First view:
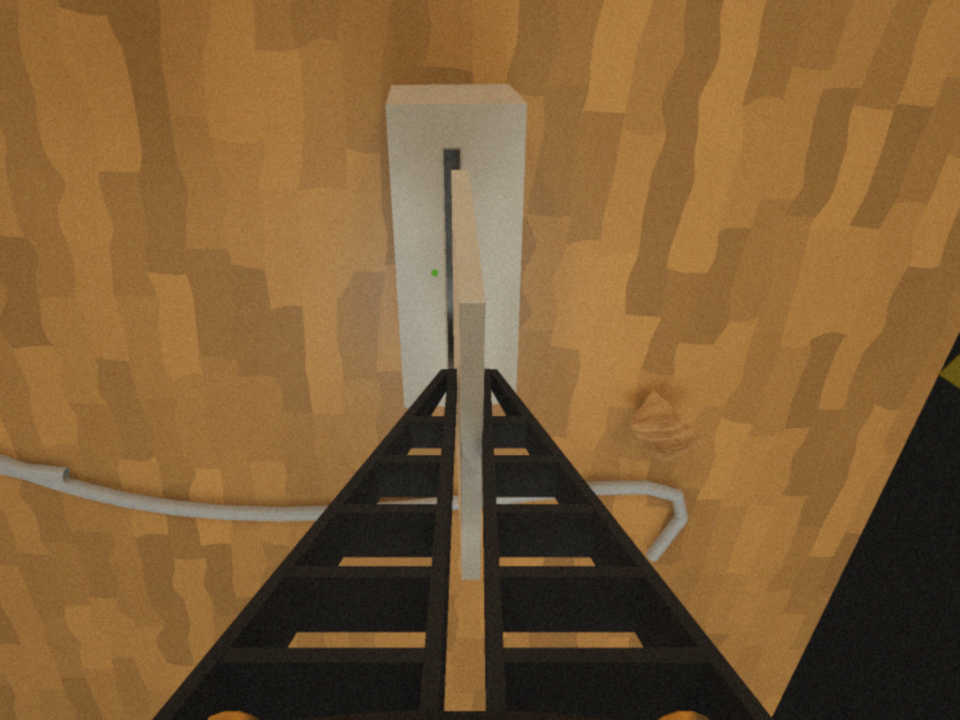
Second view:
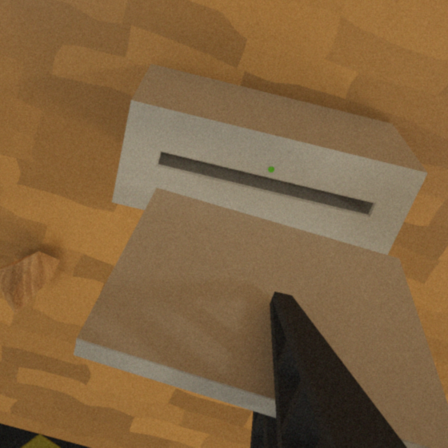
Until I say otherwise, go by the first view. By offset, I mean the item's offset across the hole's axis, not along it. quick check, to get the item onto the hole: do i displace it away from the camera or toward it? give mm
away from the camera, 1.4 mm
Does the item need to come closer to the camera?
No.
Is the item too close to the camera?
Yes.
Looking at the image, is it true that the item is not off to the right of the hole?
No
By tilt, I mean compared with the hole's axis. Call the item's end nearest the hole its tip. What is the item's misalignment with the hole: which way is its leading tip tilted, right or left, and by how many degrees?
Right, 2 degrees
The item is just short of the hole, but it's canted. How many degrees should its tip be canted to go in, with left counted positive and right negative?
+2°
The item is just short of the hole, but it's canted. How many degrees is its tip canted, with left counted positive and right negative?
-2°
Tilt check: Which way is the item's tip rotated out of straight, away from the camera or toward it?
The tip is rotated 6° toward the camera.
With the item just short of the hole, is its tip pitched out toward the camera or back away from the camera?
Out toward the camera
